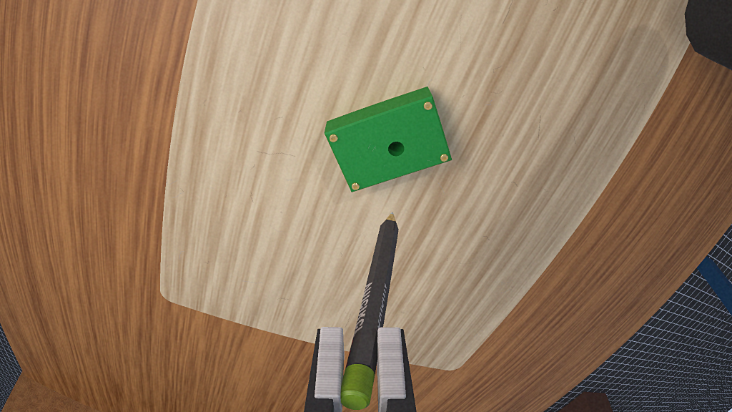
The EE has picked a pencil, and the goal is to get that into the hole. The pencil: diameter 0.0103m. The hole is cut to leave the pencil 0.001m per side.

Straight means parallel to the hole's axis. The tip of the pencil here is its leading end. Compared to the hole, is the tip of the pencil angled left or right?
Right.

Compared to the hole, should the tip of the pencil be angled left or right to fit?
Left.

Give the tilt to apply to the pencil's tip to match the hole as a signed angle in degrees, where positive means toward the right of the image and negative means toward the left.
-7°

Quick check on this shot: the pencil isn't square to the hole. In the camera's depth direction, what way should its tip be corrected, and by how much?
Toward the camera, 9°

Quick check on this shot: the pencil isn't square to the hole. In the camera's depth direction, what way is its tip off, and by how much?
Away from the camera, 9°

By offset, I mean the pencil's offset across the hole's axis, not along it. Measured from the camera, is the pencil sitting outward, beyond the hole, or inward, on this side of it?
Outward

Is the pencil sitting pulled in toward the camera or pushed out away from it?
Pushed out away from the camera, 1.3 mm.

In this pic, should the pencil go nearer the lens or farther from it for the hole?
Nearer

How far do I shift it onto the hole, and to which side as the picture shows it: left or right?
8.1 mm to the right

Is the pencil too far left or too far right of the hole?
left

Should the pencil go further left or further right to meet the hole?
right
